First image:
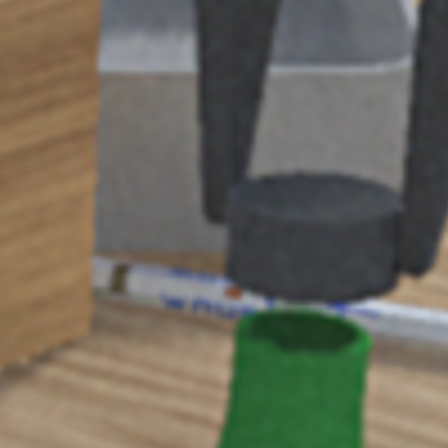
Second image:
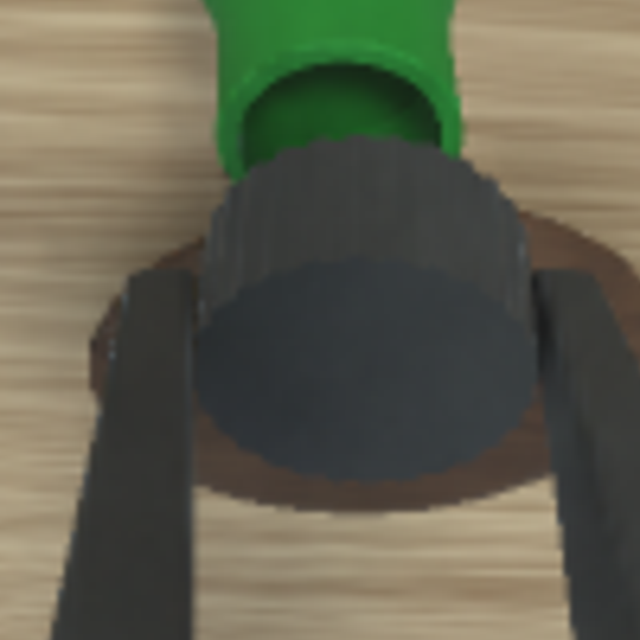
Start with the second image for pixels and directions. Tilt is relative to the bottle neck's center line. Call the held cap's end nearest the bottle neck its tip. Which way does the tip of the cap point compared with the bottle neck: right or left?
Right
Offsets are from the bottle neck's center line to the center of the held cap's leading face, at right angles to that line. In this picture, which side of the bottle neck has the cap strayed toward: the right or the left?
It has strayed toward the right.
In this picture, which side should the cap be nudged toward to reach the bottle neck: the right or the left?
It should be nudged toward the left.
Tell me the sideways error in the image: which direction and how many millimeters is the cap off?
Right, 1.8 mm
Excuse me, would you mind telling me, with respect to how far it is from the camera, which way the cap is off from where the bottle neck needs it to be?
Too far from the camera
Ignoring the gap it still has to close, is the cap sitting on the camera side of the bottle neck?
No
